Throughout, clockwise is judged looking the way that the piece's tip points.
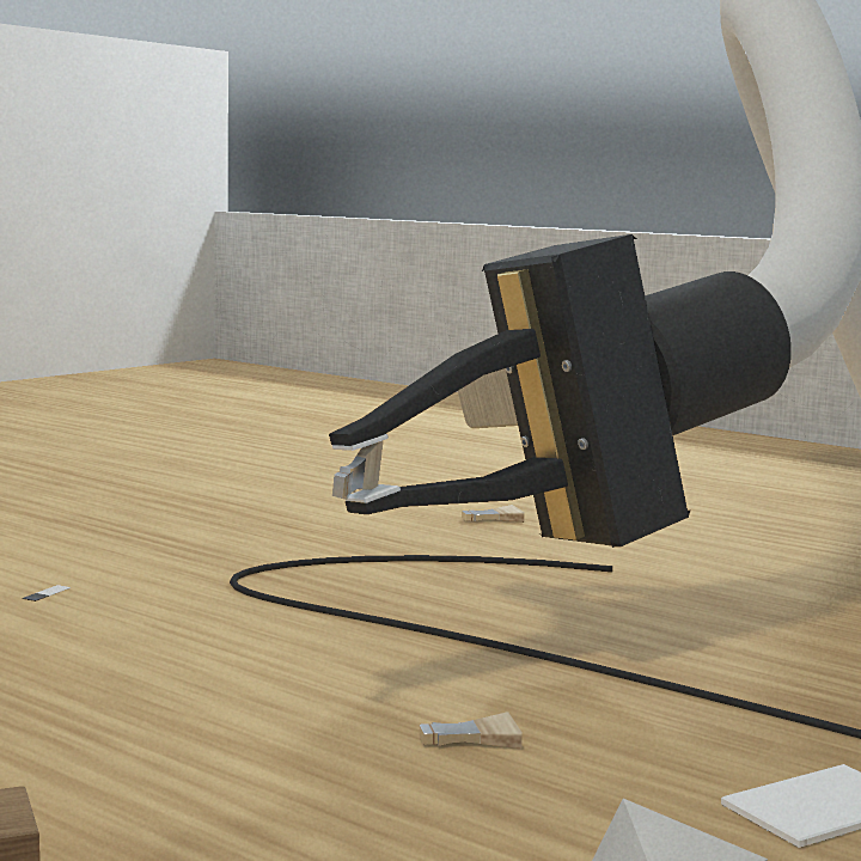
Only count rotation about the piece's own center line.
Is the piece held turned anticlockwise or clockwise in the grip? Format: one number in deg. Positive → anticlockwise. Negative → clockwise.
+20.7
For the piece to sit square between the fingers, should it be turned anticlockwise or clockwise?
clockwise
